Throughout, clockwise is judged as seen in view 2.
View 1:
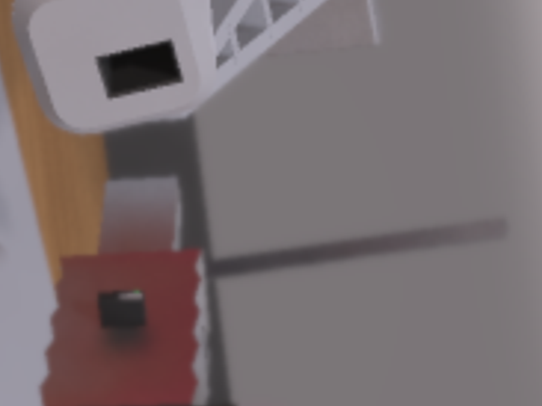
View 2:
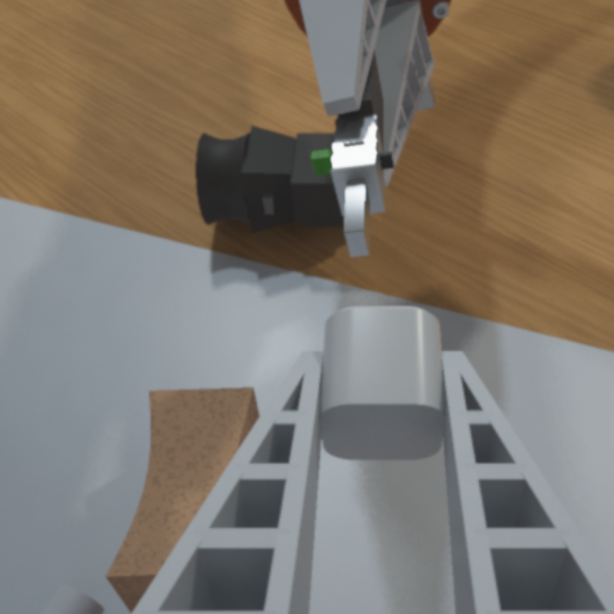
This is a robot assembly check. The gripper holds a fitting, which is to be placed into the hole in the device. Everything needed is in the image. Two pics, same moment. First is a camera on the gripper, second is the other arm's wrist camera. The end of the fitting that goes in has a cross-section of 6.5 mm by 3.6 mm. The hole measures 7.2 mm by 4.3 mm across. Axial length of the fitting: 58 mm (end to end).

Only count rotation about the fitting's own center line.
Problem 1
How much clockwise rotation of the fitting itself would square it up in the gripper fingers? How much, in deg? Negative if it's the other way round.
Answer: -7

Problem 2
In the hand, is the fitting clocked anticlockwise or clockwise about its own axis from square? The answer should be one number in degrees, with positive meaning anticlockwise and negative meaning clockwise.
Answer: -7

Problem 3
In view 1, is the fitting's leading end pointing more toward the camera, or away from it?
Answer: Away
